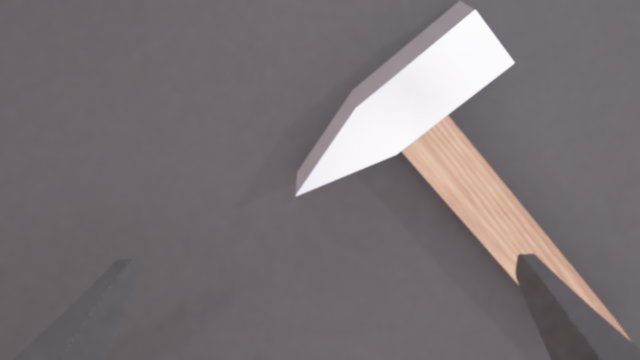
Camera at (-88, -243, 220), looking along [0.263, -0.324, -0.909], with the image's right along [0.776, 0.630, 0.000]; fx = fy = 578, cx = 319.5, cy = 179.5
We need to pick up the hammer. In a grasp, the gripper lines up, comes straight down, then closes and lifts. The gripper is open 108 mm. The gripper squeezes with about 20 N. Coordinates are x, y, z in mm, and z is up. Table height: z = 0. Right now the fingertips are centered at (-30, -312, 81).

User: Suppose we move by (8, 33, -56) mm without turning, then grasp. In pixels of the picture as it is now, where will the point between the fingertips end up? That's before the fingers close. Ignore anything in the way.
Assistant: (400, 130)

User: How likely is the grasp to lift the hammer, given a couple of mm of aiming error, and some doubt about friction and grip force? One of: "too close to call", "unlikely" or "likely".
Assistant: unlikely
